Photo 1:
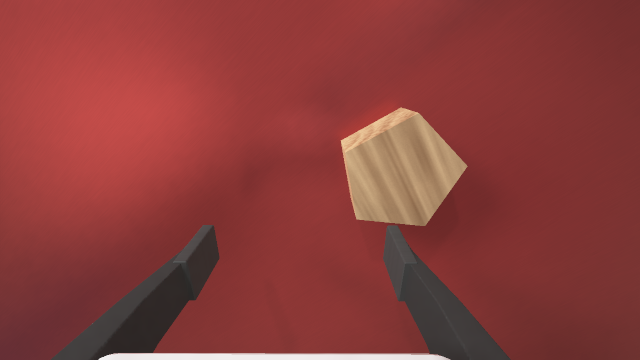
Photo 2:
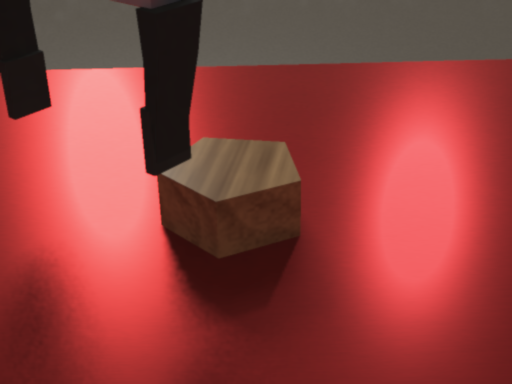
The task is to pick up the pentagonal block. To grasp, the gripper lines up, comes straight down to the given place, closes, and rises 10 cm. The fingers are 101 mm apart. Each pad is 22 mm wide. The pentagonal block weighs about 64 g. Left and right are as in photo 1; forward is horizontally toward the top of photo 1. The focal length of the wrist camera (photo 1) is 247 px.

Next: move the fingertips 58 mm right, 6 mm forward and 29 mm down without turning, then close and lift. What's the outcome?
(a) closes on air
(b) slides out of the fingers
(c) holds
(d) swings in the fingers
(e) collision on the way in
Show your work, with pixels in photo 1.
Open fingertips: (313, 209) and (456, 210)
Their height above the table: 14 mm
Way in: clear.
The fingers overlap it by 17 mm from their tips.
Width at the pads: 51 mm
Once gripped, the pads press on it about 20° from head-on.
Weight: about 64 g
Center of mass: (394, 169), 28 mm horizontally from the middle of where it's gripped
The pads can hold that.
Answer: c
